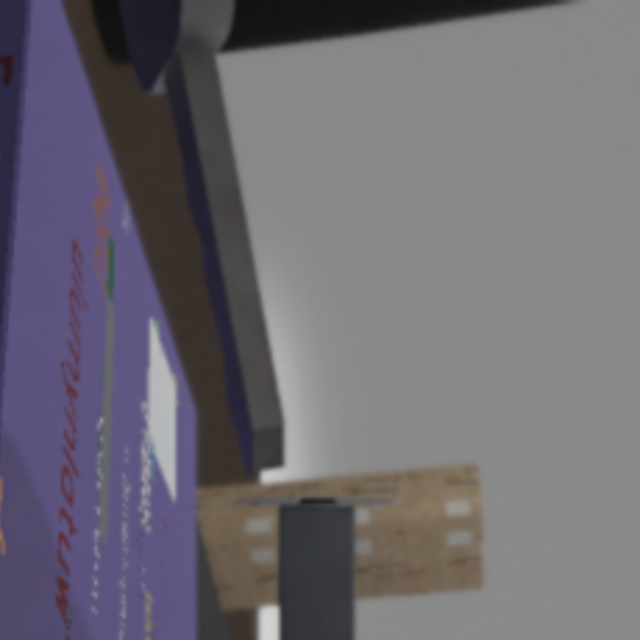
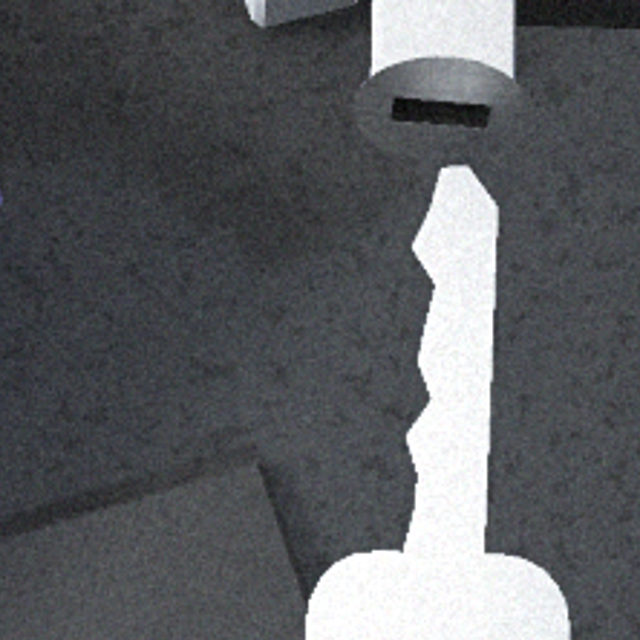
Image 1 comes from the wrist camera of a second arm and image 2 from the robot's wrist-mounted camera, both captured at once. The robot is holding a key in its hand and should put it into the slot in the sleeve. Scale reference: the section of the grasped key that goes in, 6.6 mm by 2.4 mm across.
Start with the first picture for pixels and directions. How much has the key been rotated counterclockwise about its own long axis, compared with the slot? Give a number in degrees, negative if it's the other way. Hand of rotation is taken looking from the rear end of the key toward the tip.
17.3
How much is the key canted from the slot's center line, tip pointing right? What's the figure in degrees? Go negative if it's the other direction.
10.7
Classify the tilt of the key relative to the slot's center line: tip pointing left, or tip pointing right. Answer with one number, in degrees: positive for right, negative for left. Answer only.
10.7
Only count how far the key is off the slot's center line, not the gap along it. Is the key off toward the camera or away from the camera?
toward the camera
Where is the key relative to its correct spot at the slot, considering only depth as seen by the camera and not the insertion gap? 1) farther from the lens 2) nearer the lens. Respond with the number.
2
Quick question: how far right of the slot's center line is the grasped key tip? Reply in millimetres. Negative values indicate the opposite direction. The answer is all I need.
-3.8
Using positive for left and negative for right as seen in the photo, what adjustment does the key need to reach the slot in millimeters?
-3.8 mm
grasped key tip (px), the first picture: [266, 471]
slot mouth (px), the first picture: [317, 501]
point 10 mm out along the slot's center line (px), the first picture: [317, 364]
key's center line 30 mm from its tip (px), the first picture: [182, 38]
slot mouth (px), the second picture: [440, 112]
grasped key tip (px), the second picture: [457, 173]
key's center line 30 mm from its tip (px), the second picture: [441, 579]
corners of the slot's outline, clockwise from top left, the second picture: [393, 96], [492, 104], [486, 128], [390, 120]
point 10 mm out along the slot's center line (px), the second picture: [439, 243]
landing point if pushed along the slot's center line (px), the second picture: [457, 144]
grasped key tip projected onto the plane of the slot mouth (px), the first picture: [266, 502]
